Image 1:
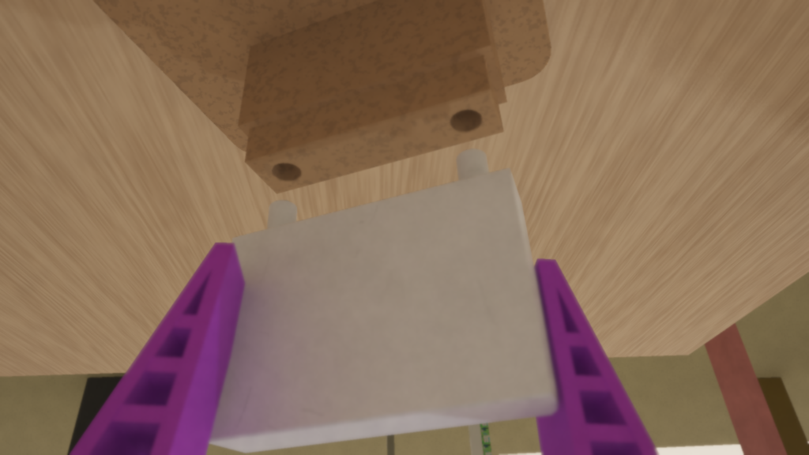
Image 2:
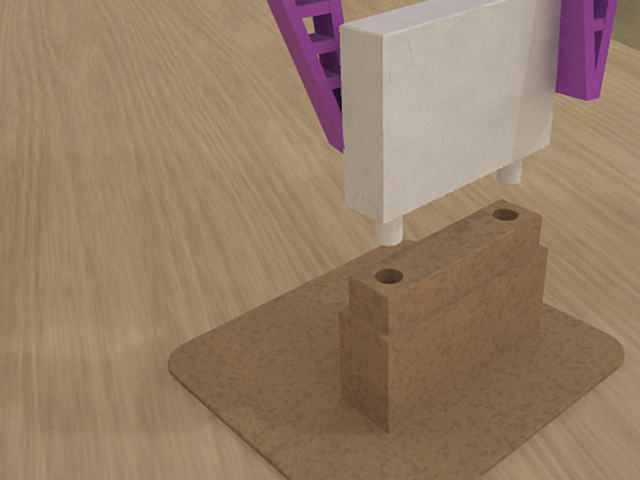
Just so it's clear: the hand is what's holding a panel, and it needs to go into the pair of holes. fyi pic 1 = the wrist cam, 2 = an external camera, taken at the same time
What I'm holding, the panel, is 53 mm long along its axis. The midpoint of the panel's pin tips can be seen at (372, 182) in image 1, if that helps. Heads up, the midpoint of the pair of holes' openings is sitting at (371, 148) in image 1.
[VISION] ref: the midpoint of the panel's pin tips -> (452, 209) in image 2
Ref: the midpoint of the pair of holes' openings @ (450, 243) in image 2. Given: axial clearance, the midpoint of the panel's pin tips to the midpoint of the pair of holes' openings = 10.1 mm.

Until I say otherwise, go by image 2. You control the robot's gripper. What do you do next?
It's lined up and straight, so push it straight in.
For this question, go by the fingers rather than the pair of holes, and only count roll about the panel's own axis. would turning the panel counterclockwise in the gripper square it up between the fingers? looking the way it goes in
no
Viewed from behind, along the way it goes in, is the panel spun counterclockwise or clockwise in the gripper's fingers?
counterclockwise
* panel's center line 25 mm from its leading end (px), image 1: (374, 281)
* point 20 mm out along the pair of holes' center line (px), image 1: (373, 219)
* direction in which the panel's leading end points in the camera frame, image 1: [-0.04, -0.85, 0.53]
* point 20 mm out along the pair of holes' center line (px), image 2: (453, 175)
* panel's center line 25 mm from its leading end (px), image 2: (456, 118)
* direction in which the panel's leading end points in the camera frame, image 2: [0.04, 0.87, 0.50]
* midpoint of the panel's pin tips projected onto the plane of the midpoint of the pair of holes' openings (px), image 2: (450, 243)
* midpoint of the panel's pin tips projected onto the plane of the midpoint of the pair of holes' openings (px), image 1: (371, 148)
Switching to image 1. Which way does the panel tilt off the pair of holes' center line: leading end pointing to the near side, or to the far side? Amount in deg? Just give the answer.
0°
